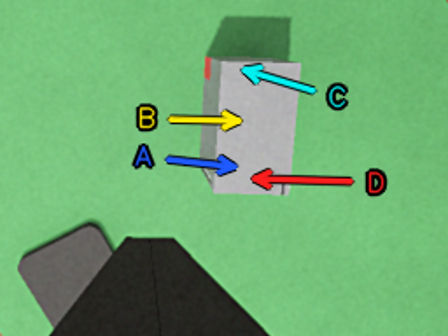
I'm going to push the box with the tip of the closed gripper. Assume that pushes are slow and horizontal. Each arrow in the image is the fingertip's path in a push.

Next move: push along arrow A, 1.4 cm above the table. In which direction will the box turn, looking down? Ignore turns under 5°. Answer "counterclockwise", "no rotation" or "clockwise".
counterclockwise
